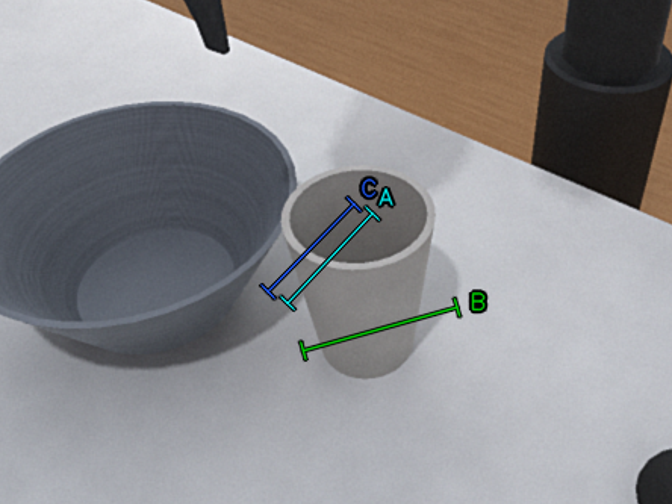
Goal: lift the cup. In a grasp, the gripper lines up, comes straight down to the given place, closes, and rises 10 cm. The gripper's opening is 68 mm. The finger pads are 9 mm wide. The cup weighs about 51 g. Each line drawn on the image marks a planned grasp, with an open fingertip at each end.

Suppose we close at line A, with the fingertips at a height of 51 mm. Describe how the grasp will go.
It's held firmly, and lifts cleanly.
